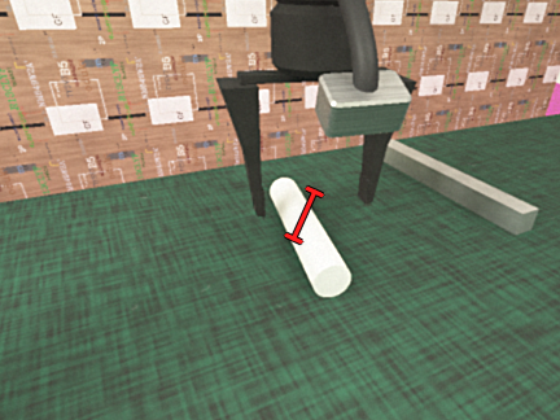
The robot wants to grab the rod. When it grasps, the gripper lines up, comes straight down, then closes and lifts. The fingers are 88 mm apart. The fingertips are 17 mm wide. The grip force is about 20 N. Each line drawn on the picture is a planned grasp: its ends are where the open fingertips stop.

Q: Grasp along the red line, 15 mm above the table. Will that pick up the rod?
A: No
